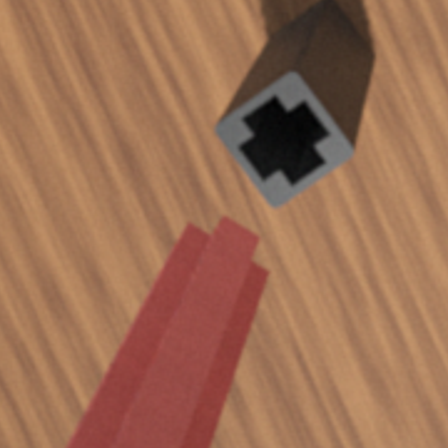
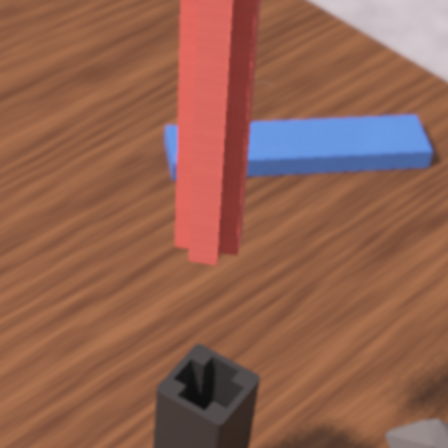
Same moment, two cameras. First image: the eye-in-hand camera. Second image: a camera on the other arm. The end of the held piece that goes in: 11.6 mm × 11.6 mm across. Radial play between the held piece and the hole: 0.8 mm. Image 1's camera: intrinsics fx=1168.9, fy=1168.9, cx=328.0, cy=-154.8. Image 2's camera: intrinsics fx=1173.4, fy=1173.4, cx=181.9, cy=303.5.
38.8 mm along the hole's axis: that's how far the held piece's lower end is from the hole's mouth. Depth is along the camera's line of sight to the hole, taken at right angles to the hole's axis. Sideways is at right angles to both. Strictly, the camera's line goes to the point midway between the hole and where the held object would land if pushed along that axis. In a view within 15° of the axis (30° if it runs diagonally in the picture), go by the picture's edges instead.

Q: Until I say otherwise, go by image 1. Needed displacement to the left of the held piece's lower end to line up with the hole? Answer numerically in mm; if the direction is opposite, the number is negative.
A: -1.6
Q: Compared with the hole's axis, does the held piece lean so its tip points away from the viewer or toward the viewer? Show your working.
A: Tip at [218, 263]
30 mm back along its center line: [155, 409]
If it were straight, that would be at [158, 400]
The difference has a component of 9.5 px away from the viewer
At about 9.56 px/mm, that's 9.5 / 9.56 = 1.0 mm
Its tail end leans asin(1.0 / 30) = 2° that way, so its tip points toward the viewer
Answer: Toward
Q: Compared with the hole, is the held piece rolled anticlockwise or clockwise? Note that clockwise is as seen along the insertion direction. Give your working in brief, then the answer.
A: Across its tip, its midline runs from [178, 238] to [259, 288]
Matched to the hole, that would run from [190, 225] to [247, 300]
So it's rolled about 22° anticlockwise
Answer: Anticlockwise
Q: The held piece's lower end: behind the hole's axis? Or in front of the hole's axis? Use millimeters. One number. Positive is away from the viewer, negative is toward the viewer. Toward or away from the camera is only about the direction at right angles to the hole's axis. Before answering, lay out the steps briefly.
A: Image 1: tip at [218, 263], hole at [283, 140]
Image 2: tip at [208, 241], hole at [208, 383]
Let g be the gap along the axis, d the offset away from image 1's camera, and s the offset to the right in image 1
s ≈ -1.6 mm
In image 1 it looks 16.5 mm out along the axis: 0.36 g + 0.93 d + 0.01 s = 16.5
In image 2 it looks 26.0 mm out along the axis: 0.64 g - 0.03 d - 0.77 s = 26.0
Solving: g = 38.8 mm, d = 2.7 mm
Answer: 2.7
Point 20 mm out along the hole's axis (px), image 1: [263, 190]
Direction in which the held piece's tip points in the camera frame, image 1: [0.11, -0.12, 0.99]
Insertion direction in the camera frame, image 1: [0.10, -0.09, 0.99]
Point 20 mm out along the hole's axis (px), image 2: [215, 317]
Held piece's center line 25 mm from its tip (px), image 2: [214, 134]
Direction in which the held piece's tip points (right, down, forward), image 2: [-0.02, 0.69, 0.72]
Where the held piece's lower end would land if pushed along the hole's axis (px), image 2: [195, 376]
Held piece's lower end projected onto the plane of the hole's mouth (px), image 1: [267, 152]
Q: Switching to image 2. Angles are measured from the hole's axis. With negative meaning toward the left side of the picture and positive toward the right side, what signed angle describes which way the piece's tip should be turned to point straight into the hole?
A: -2°
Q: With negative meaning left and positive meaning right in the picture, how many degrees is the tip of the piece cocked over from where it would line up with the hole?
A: 2°
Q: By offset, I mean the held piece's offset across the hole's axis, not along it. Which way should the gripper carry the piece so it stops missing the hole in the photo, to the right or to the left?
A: It should carry it to the right.
